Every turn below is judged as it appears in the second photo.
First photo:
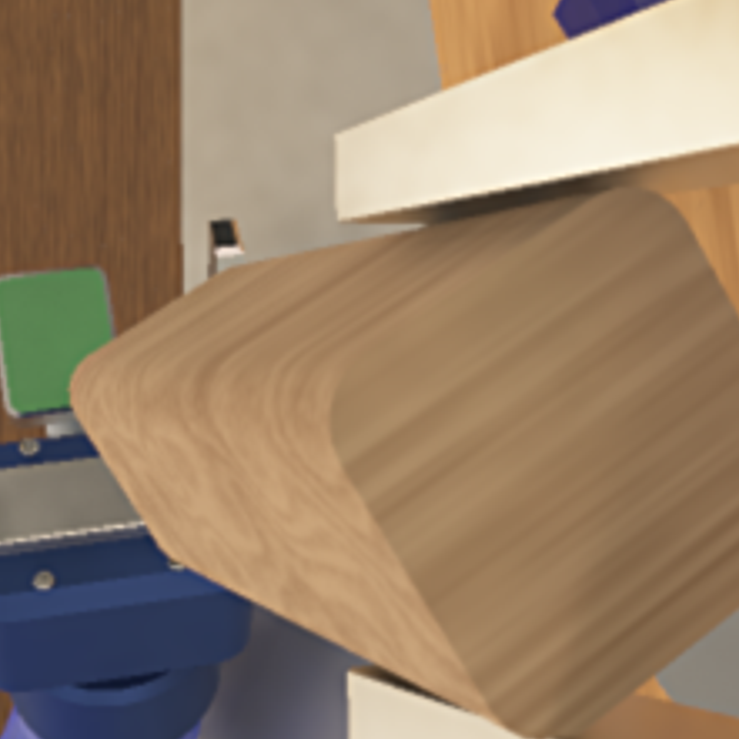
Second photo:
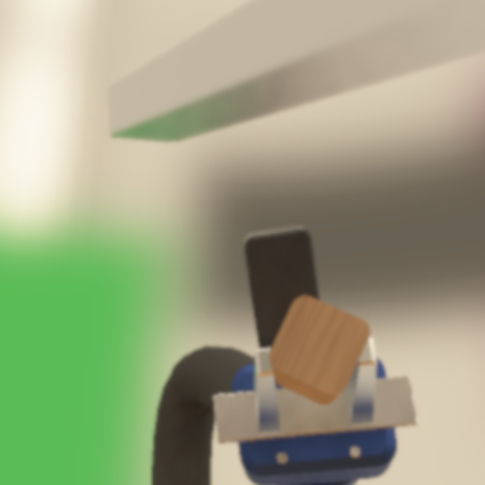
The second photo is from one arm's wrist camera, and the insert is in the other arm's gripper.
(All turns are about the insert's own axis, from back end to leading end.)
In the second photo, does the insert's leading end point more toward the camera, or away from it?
toward
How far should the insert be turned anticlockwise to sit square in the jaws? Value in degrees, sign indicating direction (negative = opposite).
31
